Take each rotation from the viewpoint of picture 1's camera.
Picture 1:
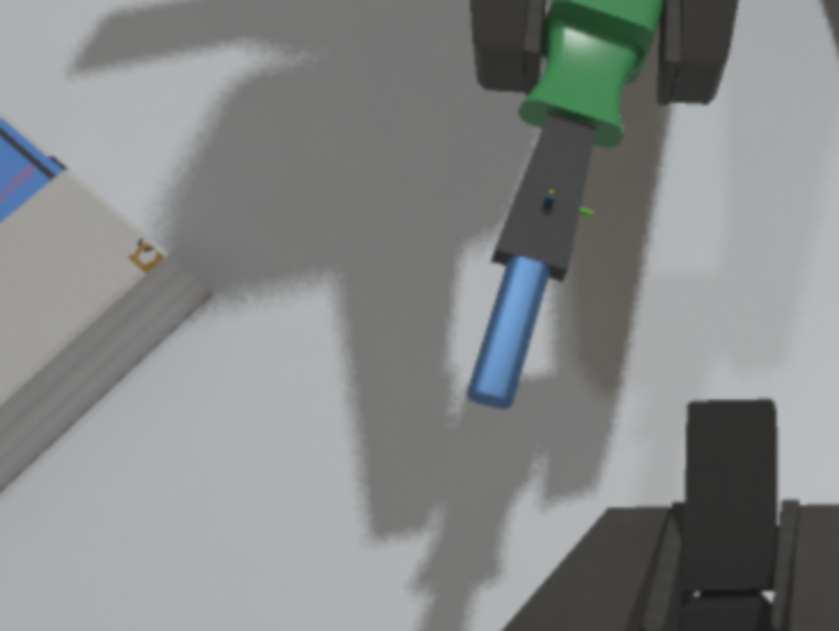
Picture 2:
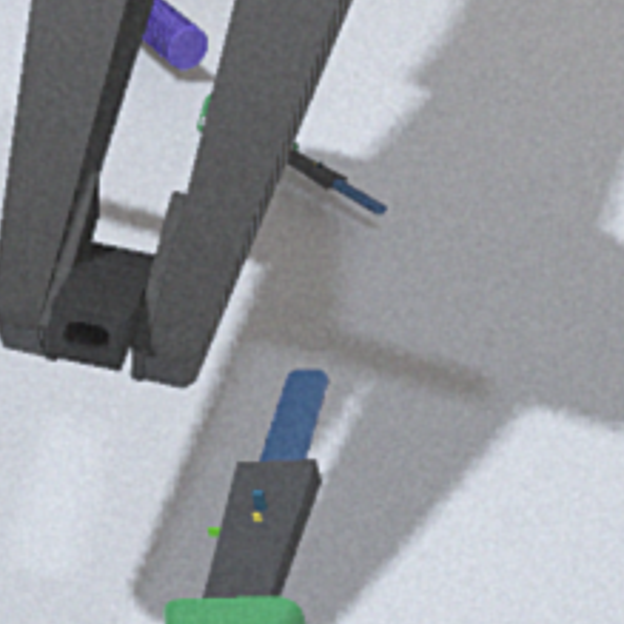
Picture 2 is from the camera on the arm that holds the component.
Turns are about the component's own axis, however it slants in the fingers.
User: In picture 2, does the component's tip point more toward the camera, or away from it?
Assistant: Away
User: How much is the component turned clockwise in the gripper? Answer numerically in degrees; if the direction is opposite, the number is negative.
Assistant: 11
